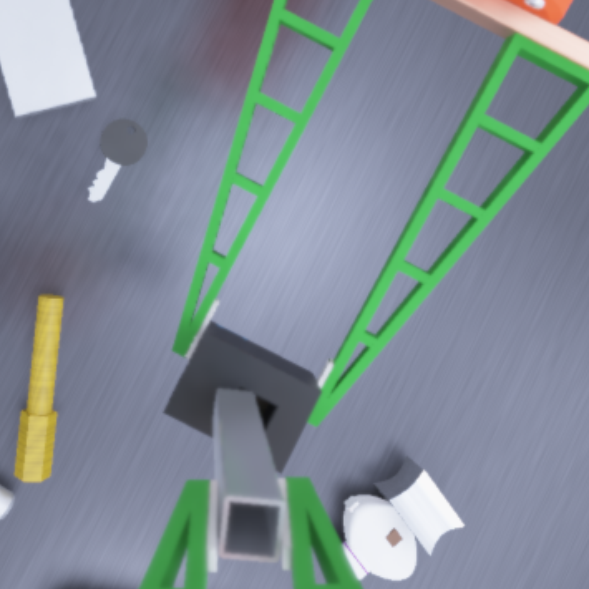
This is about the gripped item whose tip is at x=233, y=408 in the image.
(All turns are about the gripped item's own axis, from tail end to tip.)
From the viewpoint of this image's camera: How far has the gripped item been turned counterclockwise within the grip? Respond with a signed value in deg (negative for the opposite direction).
-8
